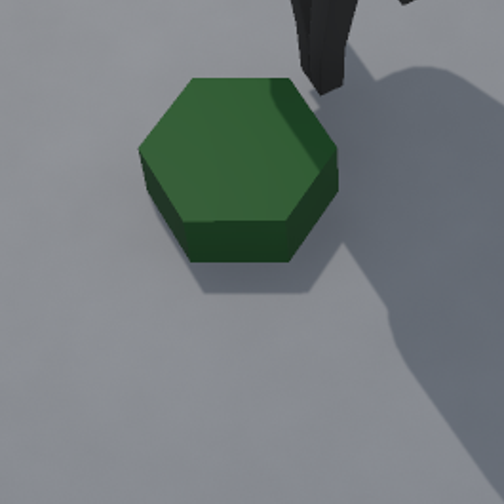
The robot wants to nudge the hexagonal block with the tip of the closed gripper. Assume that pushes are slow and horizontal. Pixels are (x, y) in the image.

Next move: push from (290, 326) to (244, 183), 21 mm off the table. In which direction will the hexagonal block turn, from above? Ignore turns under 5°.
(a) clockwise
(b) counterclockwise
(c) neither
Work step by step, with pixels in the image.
In the image, it goes mostly up.
The center of mass is at (240, 169). Projected to the push's height, it's at (238, 157).
The push's line passes through the center of mass.
Pushing up, through the center of mass, slides it with almost no turn.
Answer: c
